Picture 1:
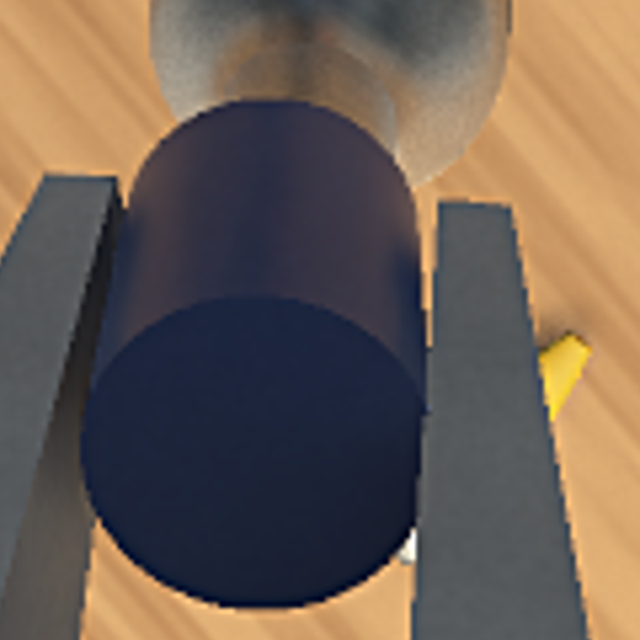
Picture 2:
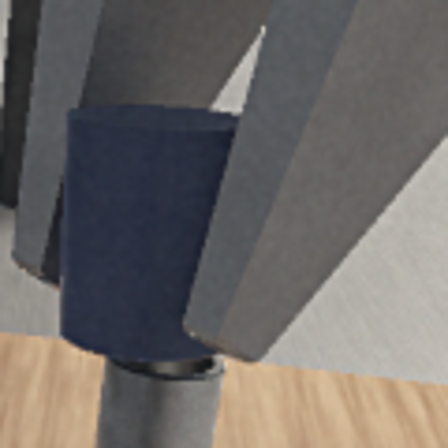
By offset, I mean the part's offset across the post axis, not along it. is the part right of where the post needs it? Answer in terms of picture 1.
no

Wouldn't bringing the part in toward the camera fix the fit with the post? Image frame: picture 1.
No

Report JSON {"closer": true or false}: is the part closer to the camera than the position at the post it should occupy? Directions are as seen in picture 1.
{"closer": true}

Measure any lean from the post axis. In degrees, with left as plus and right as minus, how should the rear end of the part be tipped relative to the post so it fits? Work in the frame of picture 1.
+4.9°
